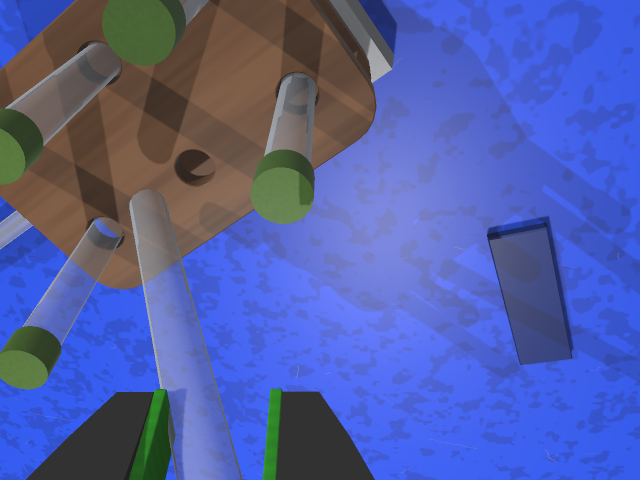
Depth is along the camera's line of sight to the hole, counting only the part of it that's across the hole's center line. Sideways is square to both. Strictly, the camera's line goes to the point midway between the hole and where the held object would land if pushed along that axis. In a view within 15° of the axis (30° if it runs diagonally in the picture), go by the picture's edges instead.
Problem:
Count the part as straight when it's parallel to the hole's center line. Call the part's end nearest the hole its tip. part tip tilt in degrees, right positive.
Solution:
-18
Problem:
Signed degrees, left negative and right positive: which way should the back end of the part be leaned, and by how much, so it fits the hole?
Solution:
-18°
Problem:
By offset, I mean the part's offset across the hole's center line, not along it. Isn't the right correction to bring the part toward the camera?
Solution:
Yes
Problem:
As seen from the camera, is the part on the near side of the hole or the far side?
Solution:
far
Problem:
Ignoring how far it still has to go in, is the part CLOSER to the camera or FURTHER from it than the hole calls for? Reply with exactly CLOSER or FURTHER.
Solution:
FURTHER
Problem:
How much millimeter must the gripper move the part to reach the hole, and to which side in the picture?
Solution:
6.9 mm to the right
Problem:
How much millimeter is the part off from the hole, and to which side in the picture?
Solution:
6.9 mm to the left
